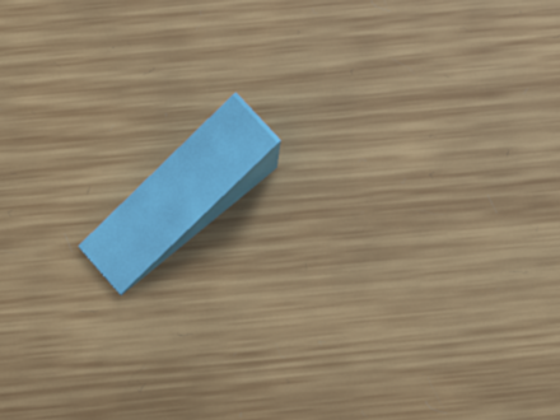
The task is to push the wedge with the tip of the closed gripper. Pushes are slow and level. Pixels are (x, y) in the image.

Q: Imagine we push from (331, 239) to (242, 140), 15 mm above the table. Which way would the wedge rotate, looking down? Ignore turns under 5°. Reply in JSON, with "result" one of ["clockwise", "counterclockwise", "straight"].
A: {"result": "counterclockwise"}
